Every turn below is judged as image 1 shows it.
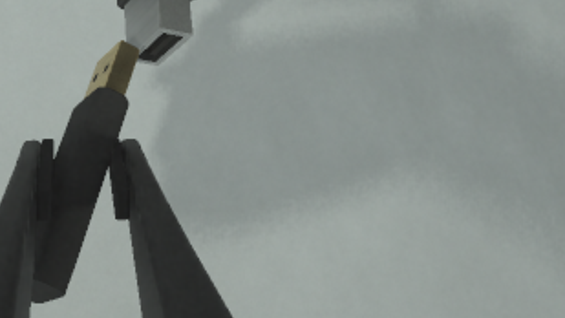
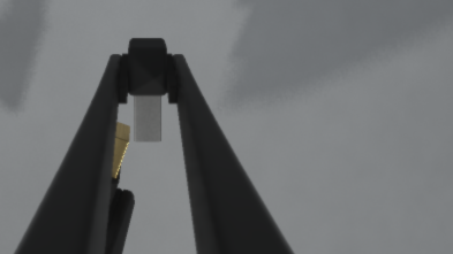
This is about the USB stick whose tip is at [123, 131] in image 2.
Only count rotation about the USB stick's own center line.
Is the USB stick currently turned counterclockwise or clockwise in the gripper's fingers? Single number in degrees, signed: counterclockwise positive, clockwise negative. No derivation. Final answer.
-24
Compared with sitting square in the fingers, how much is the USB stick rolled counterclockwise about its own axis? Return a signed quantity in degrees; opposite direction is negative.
-24
